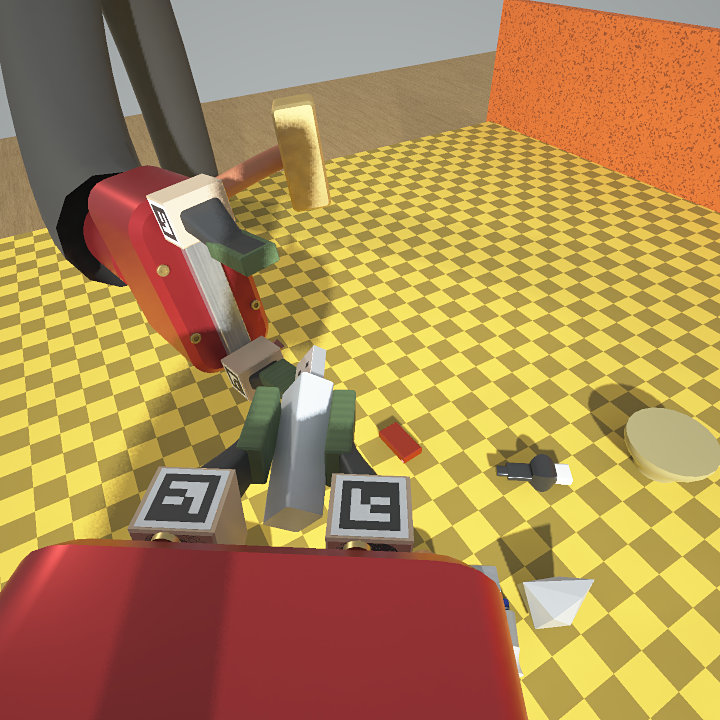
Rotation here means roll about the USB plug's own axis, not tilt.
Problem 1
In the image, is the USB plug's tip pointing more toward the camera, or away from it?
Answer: Away
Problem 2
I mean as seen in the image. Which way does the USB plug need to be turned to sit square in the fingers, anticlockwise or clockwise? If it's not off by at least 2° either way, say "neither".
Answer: Anticlockwise
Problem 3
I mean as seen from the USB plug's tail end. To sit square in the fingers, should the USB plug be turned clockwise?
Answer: No
